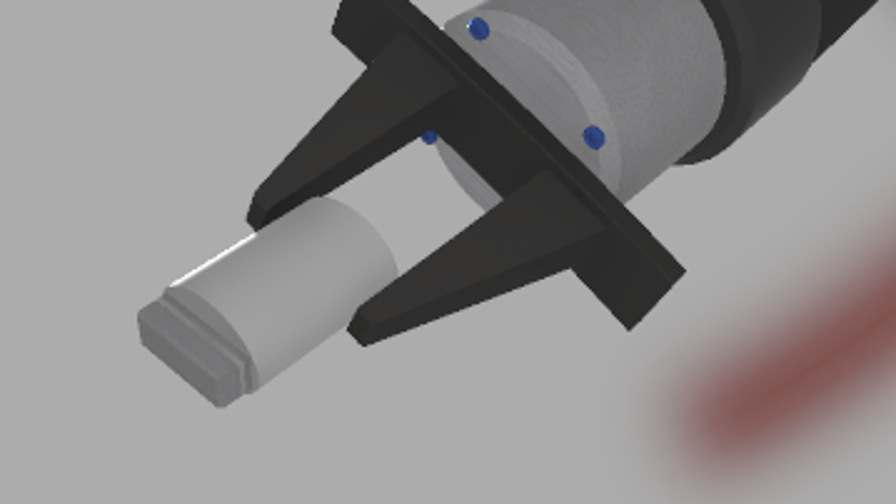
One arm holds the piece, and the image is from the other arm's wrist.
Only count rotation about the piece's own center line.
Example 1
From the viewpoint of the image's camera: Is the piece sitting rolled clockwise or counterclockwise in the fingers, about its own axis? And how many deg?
counterclockwise, 20 deg
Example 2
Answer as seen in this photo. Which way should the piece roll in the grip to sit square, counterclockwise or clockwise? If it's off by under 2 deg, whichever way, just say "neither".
clockwise
